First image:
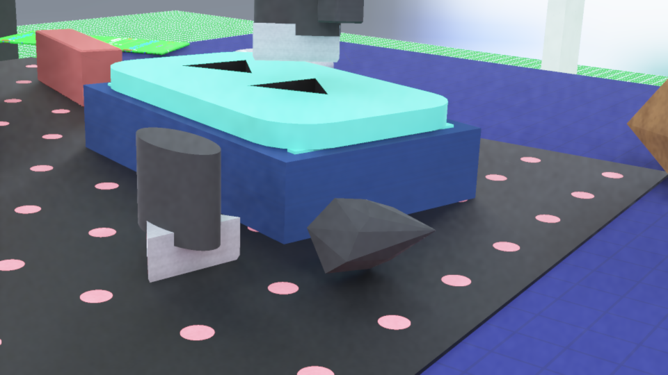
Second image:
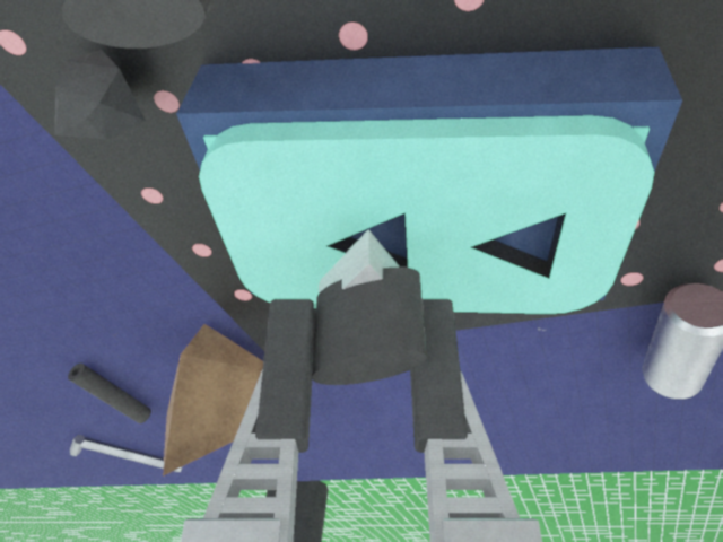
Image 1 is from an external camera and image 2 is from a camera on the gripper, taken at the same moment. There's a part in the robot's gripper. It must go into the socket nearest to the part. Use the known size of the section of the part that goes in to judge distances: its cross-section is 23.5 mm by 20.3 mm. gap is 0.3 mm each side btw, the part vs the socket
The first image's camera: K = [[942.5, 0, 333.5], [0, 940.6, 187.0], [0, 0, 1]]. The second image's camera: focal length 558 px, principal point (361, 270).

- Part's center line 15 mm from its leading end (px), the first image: (296, 5)
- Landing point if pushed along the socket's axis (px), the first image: (295, 88)
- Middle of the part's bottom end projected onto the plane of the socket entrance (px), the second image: (369, 240)
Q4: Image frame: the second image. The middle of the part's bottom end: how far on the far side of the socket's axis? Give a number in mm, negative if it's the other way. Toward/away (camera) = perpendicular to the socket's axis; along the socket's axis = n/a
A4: -2
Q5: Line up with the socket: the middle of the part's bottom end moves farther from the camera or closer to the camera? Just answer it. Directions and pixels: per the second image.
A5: Farther
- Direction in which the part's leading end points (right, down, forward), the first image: [-0.03, 0.98, 0.18]
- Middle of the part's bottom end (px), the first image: (295, 60)
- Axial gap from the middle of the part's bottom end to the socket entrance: 8 mm
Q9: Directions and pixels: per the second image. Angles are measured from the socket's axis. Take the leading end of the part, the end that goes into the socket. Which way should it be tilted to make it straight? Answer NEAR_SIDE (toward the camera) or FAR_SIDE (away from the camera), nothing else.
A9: FAR_SIDE
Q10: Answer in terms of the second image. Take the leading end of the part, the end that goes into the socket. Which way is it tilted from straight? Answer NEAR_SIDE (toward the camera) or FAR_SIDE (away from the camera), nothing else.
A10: NEAR_SIDE
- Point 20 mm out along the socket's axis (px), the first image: (299, 15)
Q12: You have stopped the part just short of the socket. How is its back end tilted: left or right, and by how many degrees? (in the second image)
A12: Right, 5.8°
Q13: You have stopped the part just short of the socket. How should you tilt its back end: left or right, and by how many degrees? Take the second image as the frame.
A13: Left, 5.8°
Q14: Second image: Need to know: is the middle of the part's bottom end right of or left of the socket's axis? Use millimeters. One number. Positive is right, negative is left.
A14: -3
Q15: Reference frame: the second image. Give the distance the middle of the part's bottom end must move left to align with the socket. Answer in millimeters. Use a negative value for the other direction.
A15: -3
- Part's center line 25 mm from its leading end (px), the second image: (367, 356)
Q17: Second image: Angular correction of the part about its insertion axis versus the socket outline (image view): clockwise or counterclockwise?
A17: clockwise
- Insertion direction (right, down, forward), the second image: [0.10, -0.77, 0.62]
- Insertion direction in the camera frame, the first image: [-0.04, 0.96, 0.29]
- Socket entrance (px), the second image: (379, 246)
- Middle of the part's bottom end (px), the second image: (366, 264)
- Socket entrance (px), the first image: (297, 85)
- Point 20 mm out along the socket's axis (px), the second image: (372, 311)
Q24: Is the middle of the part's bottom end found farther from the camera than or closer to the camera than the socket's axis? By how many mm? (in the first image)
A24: Closer, 3 mm
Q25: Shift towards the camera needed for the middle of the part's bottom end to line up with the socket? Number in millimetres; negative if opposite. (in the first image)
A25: -3
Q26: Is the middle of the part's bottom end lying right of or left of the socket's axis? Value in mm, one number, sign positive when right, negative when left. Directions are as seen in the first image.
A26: -1
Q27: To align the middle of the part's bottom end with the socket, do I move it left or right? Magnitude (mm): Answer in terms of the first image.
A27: Right, 1 mm
